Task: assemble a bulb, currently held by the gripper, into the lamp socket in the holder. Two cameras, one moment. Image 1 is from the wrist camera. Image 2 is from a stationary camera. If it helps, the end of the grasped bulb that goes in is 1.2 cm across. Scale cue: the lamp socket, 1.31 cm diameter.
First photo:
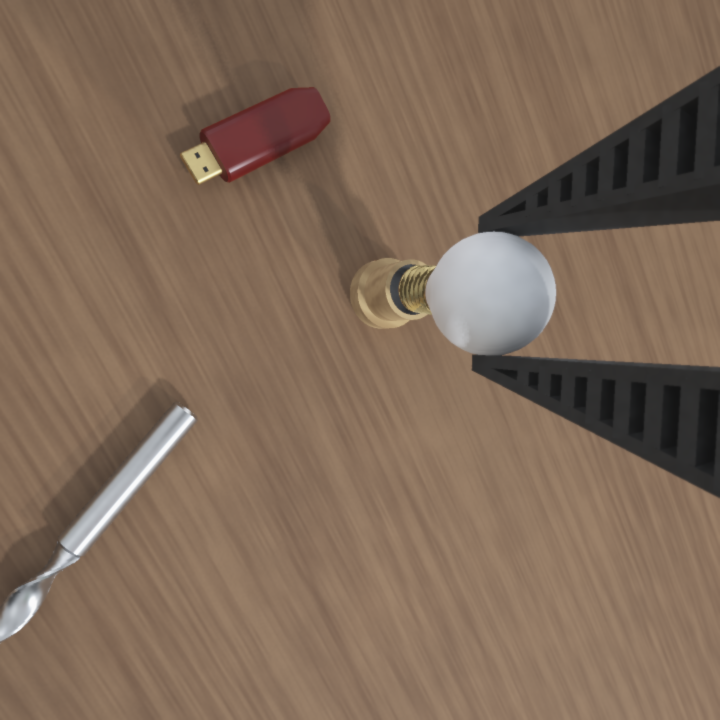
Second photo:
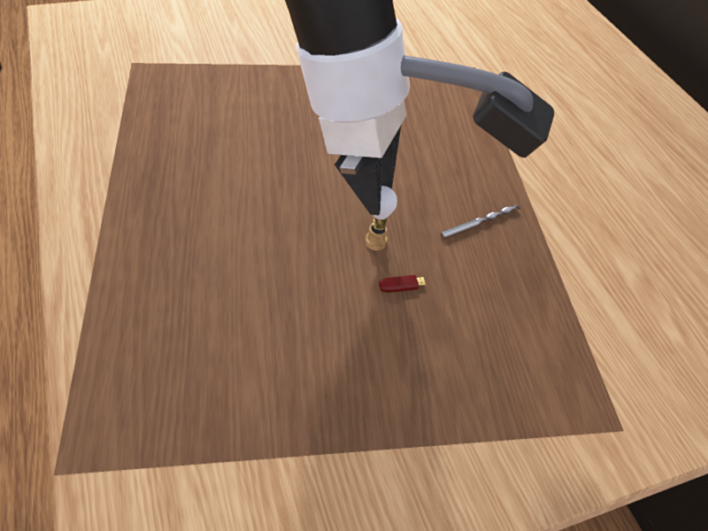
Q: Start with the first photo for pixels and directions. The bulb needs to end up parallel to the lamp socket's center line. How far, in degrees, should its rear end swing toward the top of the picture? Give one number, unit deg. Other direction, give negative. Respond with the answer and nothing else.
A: 8
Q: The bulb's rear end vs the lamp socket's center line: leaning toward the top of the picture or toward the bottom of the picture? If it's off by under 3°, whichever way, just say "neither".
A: Down
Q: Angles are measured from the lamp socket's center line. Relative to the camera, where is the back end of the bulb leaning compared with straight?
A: Away from the camera
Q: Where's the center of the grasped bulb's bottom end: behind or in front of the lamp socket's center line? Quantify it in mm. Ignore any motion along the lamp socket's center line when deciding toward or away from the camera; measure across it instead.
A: 0.8 mm in front
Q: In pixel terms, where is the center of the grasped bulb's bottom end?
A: (417, 288)
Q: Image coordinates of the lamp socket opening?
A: (412, 289)
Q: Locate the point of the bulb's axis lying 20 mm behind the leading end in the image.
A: (468, 292)
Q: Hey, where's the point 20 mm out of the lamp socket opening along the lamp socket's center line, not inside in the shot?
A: (455, 282)
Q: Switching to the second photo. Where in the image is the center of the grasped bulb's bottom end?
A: (379, 225)
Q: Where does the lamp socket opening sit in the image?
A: (378, 228)
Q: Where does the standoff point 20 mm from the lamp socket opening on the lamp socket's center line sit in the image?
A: (381, 213)
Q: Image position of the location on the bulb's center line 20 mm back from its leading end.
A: (381, 207)
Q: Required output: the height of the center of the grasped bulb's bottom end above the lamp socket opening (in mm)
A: 3.8
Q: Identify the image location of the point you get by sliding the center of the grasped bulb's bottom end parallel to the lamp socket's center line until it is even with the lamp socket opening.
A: (379, 228)
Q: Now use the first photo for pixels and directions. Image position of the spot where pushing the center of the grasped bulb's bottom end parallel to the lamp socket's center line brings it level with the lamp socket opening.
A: (409, 290)
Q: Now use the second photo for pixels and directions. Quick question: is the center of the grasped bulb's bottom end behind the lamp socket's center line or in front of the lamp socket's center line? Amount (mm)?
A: 0.0 mm
